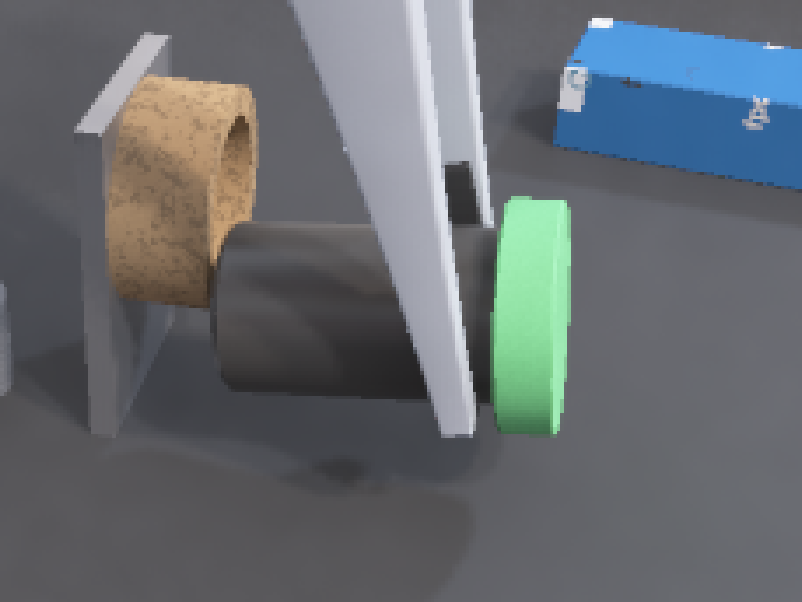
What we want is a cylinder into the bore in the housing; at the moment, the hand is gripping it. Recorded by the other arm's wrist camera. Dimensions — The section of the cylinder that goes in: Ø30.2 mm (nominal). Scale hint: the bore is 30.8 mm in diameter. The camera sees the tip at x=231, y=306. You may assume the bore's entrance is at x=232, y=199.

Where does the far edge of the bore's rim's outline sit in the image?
x=248, y=204
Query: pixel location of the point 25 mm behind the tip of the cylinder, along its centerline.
x=370, y=311
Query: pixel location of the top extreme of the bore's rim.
x=243, y=114
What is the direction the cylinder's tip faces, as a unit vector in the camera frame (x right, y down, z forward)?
[-0.97, -0.05, 0.25]
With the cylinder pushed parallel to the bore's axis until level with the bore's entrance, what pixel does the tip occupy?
x=210, y=303
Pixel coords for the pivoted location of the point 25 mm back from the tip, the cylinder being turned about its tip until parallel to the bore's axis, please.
x=371, y=325
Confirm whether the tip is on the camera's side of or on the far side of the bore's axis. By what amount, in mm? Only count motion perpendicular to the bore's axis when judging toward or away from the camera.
Can't tell exactly from this view: somewhere between 16.0 mm to the camera's side and 3.0 mm to the camera's side. I'd look again from closer, or from another side.
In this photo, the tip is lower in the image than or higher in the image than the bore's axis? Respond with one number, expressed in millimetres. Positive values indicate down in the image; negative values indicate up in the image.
19.0
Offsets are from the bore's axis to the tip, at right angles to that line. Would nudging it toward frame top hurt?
No
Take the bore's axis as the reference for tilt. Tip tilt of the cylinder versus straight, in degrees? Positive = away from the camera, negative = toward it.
+4°
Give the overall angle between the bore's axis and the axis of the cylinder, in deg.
7
